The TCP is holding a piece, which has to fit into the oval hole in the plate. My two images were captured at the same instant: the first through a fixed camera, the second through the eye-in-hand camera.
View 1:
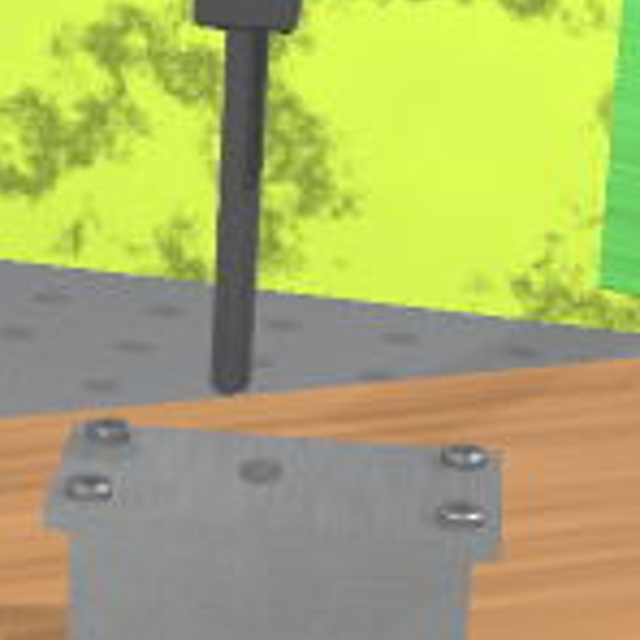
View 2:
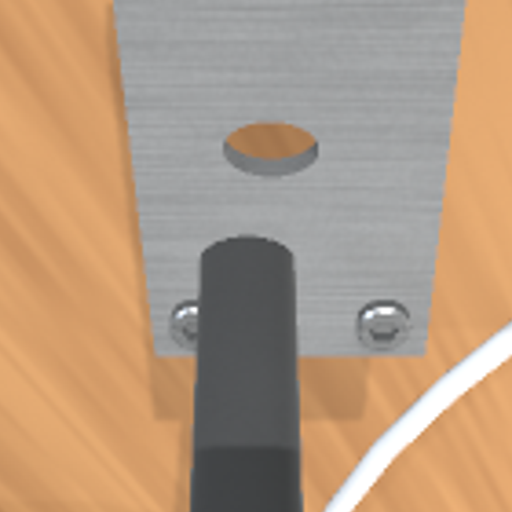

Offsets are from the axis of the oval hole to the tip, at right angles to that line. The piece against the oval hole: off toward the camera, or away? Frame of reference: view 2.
away
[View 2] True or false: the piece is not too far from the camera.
False
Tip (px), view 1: (230, 383)
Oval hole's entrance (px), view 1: (260, 471)
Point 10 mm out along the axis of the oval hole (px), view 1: (263, 403)
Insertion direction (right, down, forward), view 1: [-0.04, 0.95, 0.32]
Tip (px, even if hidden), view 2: (247, 258)
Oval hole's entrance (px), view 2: (270, 150)
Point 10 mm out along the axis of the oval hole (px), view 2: (269, 206)
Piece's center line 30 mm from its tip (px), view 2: (246, 469)
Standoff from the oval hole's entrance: 11.6 mm
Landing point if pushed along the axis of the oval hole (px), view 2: (249, 191)
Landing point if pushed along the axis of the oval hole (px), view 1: (226, 463)
